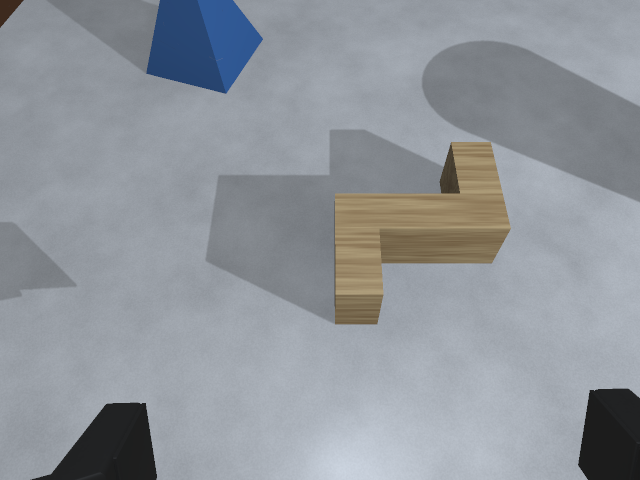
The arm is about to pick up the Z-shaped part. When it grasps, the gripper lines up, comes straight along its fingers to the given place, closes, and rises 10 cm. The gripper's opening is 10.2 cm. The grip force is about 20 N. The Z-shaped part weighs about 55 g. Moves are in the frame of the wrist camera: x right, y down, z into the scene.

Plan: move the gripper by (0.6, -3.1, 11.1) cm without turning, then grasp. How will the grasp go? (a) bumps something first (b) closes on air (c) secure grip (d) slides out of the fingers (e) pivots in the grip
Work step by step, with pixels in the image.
Open fingertips: (247, 275) and (469, 268)
Their height above the table: 1.9 cm
Way in: clear.
The fingers overlap it by 2.2 cm from their tips.
Width at the pads: 2.0 cm
Once gripped, the pads press on it head-on.
Weight: about 55 g
Center of mass: (415, 229)
The pads can hold that.
Answer: c

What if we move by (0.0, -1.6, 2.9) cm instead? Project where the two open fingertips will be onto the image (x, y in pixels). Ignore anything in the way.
(185, 348) and (530, 338)

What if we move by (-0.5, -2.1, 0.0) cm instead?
(130, 353) and (561, 341)

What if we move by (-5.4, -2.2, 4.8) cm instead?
(38, 317) and (345, 308)
